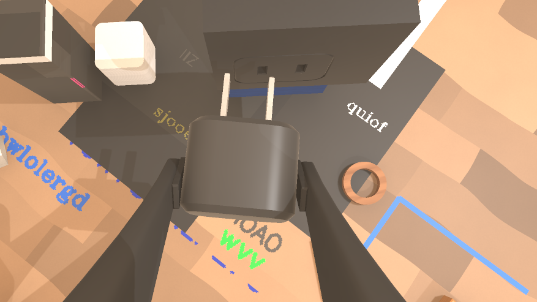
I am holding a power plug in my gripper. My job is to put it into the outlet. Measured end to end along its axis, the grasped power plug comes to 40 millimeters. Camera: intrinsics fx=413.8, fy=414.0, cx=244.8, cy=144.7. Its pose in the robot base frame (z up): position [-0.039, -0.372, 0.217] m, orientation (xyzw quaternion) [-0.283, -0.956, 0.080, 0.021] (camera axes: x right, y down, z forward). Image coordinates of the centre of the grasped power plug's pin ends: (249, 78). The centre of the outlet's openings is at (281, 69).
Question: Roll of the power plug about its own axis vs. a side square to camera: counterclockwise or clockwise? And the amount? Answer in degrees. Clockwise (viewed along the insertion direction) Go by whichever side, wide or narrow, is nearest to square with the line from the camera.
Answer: 0.5° counterclockwise

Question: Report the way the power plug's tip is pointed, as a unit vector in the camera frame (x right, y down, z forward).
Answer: [0.09, -0.97, 0.22]

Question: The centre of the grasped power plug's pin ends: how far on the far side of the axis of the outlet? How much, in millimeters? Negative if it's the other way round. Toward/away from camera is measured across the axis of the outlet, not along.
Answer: -15.1

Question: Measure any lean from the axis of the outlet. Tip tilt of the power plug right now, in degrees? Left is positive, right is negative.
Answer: -7.5°

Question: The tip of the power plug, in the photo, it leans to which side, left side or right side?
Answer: right

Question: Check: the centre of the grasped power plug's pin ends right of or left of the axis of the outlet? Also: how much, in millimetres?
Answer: 10.0 mm left

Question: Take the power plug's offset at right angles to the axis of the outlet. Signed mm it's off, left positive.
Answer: 10.0 mm

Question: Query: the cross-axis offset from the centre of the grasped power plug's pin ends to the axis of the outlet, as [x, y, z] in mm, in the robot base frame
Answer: [-9.4, 5.5, -14.4]

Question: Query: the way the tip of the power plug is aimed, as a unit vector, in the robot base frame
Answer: [-0.61, -0.79, -0.06]

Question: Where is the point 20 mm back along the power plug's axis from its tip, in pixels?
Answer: (243, 145)

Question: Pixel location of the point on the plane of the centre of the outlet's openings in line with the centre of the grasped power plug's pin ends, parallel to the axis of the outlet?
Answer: (248, 54)

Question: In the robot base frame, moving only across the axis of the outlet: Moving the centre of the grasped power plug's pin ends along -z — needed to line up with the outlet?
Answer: yes

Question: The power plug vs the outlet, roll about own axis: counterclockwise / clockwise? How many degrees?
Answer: 1.3° clockwise

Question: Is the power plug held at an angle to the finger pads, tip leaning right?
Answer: yes

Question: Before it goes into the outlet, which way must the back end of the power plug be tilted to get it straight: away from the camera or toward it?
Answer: The back end must be tilted 4.0° away from the camera.

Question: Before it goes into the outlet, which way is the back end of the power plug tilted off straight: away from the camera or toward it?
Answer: The back end is tilted 4.0° toward the camera.
